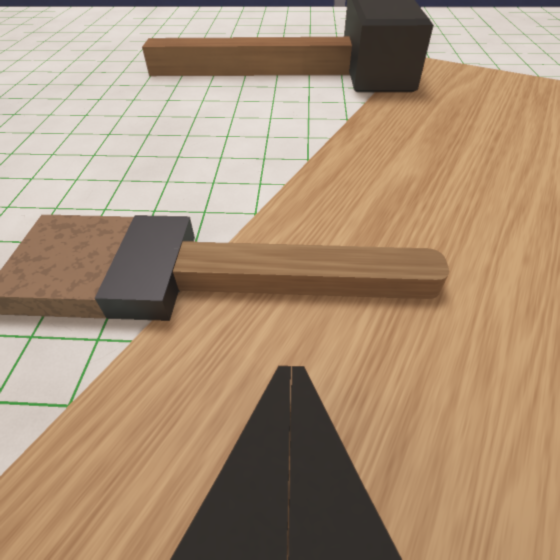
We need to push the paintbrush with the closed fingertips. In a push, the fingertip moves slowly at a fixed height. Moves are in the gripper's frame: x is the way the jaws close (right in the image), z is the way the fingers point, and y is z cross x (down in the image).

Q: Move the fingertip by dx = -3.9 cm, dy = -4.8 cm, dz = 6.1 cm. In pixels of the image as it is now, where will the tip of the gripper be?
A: (211, 230)

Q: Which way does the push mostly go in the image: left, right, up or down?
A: up

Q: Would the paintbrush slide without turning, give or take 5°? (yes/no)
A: no
